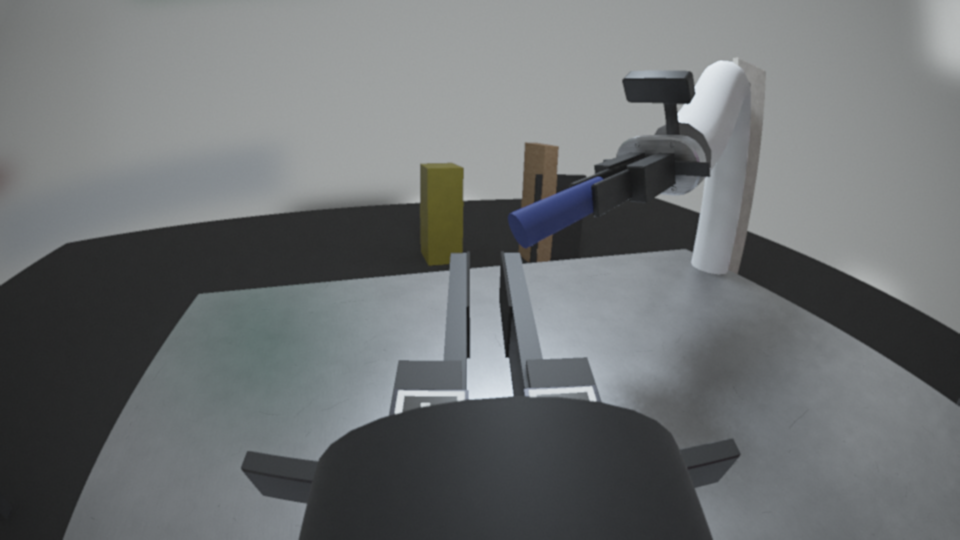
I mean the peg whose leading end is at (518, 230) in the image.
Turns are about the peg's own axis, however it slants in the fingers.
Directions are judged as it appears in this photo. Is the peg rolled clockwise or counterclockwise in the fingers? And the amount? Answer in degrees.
Counterclockwise, 25°
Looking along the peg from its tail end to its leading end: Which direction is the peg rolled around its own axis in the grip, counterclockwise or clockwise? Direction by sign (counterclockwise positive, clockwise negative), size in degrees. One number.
-25
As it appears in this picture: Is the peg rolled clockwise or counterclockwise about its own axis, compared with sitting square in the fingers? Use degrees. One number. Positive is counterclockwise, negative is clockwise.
25
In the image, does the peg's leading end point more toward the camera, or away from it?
Toward
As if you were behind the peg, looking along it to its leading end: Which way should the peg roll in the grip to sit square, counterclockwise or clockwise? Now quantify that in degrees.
Counterclockwise, 25°
